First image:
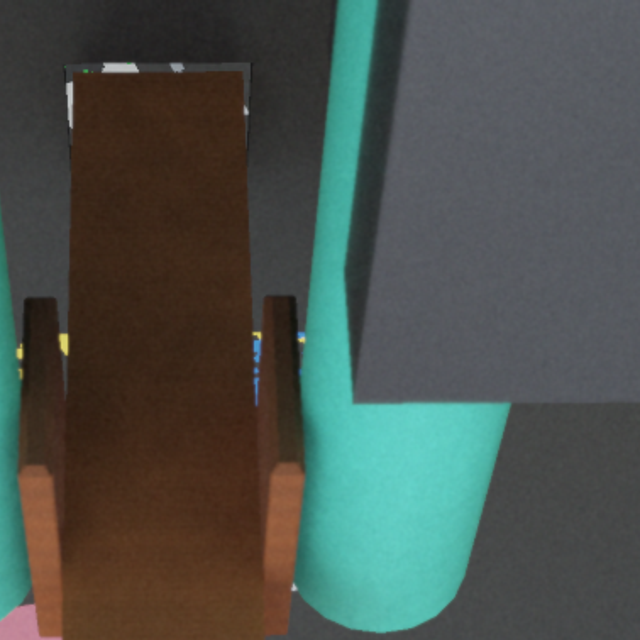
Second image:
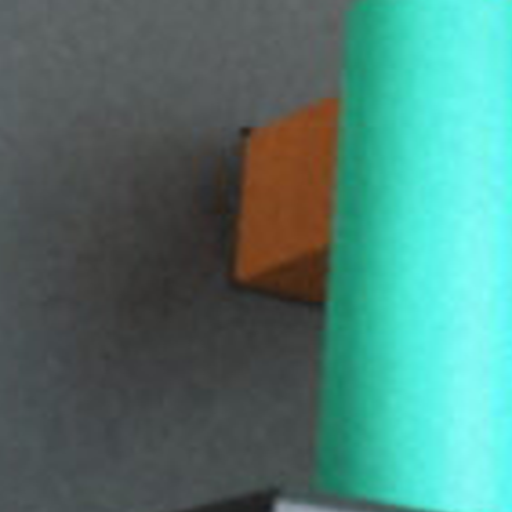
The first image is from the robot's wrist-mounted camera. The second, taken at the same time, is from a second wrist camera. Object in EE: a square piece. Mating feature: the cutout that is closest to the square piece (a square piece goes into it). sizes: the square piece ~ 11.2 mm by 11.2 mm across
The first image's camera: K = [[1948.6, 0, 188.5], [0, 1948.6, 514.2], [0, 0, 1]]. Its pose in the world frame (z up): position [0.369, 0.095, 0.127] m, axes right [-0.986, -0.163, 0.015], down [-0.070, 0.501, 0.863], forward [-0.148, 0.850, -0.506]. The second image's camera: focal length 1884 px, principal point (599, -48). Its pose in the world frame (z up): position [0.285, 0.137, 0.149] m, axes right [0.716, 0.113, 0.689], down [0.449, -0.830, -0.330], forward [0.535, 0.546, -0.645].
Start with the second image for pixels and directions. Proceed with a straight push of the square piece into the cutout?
Yes. It's lined up and straight, so slide it straight in.
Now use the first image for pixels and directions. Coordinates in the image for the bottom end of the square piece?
(158, 129)
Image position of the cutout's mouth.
(158, 127)
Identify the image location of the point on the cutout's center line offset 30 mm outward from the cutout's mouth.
(162, 505)
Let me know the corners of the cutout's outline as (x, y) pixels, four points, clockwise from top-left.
(63, 64), (252, 62), (246, 186), (71, 187)
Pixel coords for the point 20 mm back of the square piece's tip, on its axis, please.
(160, 370)
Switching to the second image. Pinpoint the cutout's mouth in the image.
(303, 224)
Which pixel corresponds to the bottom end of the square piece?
(304, 223)
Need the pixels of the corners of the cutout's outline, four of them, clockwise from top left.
(240, 125), (374, 166), (365, 321), (225, 287)
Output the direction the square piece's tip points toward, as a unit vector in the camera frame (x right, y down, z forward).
[-0.69, 0.33, 0.65]
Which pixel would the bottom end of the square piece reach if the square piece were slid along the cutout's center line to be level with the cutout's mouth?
(303, 224)
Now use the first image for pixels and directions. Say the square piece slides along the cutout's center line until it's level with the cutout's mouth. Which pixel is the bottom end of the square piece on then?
(158, 127)
